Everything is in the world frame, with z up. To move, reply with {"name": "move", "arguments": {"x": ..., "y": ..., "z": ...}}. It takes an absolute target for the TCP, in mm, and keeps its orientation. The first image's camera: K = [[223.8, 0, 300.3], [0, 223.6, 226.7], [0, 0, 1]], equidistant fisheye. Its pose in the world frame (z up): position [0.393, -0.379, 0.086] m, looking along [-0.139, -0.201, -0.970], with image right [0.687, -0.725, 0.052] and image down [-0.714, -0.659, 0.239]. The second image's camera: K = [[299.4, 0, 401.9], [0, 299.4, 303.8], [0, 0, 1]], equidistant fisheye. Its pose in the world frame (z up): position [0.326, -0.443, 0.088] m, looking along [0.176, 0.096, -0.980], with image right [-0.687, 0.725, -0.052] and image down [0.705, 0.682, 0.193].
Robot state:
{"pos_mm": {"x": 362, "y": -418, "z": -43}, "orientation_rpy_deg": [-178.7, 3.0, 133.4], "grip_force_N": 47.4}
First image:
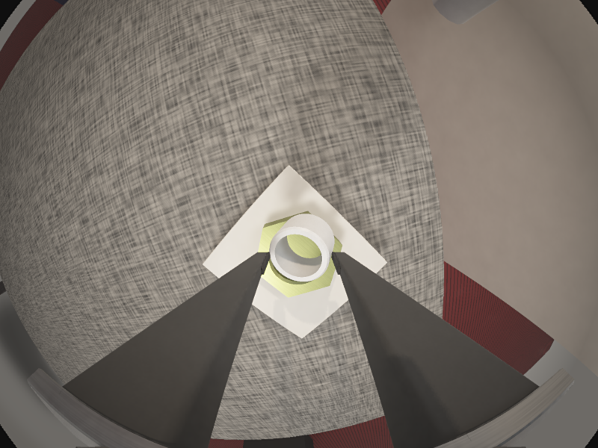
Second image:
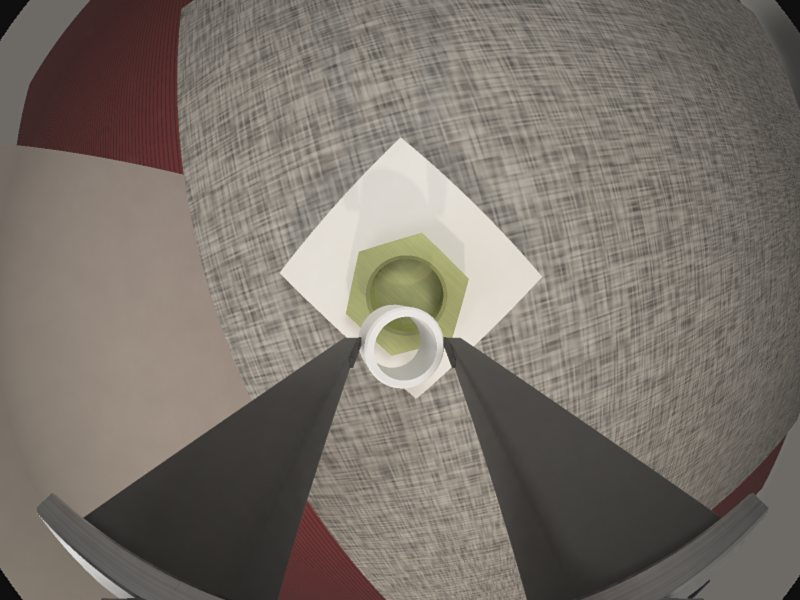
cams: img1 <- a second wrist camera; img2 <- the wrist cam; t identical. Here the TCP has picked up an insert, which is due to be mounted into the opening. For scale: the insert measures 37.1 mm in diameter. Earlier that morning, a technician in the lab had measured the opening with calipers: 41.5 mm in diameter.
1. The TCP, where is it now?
{"x": 362, "y": -418, "z": -43}
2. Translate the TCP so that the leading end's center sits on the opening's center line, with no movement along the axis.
{"name": "move", "arguments": {"x": 343, "y": -428, "z": -43}}
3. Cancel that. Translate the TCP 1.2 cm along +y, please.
{"name": "move", "arguments": {"x": 362, "y": -406, "z": -43}}
